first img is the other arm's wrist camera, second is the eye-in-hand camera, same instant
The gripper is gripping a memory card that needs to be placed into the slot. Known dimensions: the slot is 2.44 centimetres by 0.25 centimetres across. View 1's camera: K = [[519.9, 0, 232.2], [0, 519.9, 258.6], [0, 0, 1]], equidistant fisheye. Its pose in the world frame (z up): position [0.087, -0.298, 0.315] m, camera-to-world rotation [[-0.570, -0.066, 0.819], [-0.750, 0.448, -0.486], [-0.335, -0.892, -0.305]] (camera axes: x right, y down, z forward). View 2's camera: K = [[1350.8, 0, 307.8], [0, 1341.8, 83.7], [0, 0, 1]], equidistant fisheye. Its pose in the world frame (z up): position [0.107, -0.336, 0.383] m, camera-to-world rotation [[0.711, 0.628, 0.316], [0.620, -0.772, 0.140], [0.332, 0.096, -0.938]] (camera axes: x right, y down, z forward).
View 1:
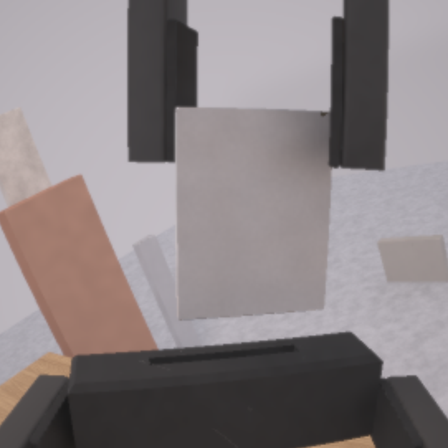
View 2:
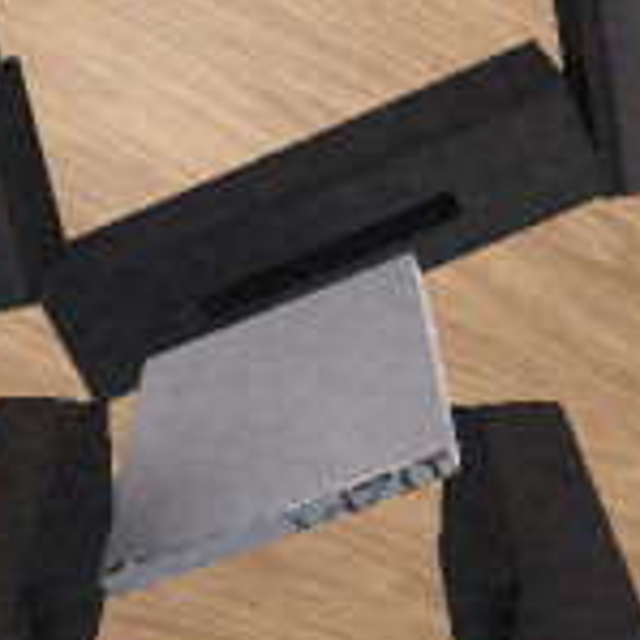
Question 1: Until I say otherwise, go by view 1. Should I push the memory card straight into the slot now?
No. Move the memory card 0.4 cm left and 0.2 cm to the near side. Then guide it straight in.
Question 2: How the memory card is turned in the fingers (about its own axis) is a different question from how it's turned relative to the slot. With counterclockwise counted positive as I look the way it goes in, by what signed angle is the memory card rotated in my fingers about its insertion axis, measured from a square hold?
25°
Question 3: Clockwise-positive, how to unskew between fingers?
+25°
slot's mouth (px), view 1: (225, 355)
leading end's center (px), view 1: (252, 313)
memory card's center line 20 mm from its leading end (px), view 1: (255, 188)
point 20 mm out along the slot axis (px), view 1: (225, 233)
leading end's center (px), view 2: (281, 317)
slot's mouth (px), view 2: (327, 258)
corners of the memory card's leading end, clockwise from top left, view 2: (146, 359), (410, 250), (420, 272), (157, 379)
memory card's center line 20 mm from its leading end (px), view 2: (277, 434)
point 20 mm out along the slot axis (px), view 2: (332, 354)
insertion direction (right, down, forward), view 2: [0.00, -0.23, 0.97]
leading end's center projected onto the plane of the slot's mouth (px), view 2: (282, 288)
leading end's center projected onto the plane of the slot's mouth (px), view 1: (251, 349)
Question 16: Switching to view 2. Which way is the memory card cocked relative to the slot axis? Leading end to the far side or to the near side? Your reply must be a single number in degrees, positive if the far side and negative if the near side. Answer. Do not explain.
-1
